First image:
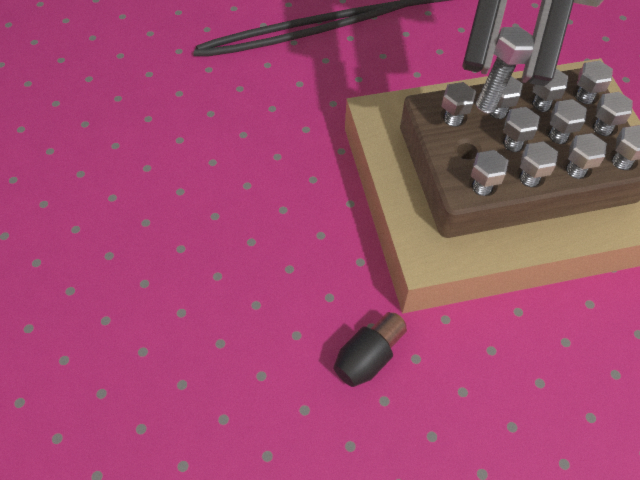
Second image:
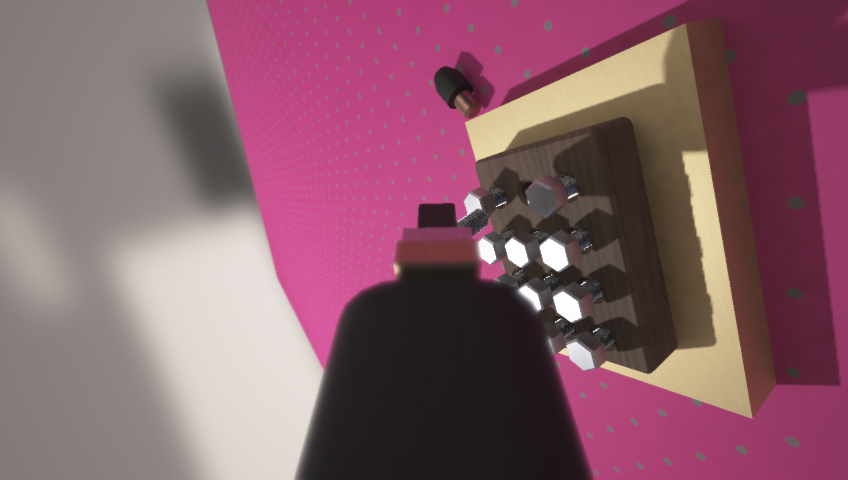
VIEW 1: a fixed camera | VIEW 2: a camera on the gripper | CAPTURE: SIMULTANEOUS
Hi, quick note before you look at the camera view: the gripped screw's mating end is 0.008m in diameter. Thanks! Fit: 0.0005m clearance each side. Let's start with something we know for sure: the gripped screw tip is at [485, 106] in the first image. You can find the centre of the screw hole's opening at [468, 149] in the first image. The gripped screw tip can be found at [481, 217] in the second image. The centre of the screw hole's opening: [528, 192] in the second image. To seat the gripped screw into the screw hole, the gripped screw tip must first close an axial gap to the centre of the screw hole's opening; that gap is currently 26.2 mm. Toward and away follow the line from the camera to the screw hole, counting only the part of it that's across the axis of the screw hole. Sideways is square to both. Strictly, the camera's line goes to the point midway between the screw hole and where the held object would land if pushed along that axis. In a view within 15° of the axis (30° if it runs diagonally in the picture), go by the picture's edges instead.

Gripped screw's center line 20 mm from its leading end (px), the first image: [504, 65]
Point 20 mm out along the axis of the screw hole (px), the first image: [478, 117]
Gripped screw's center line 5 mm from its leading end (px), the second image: [473, 223]
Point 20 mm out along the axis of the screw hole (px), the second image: [492, 208]
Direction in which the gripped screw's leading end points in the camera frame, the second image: [0.72, -0.51, 0.47]
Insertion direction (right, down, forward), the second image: [0.81, -0.36, 0.46]
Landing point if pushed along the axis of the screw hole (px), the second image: [528, 196]
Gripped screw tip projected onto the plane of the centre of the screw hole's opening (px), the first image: [471, 149]

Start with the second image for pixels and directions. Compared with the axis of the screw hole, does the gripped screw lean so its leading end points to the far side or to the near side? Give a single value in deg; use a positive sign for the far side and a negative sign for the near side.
1.3

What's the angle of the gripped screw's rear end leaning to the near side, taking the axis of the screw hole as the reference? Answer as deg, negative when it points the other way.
1.3

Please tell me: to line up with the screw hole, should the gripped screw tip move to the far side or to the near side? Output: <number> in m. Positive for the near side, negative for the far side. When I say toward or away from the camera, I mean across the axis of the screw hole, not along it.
0.0005

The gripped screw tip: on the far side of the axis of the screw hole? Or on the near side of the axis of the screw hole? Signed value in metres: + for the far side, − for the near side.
0.0005

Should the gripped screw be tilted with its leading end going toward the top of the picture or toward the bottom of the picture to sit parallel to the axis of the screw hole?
Down

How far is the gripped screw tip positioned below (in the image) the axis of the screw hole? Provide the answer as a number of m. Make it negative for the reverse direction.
0.0014

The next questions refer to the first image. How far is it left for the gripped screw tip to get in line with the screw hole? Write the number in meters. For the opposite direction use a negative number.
0.0013

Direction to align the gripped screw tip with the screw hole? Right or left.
Left
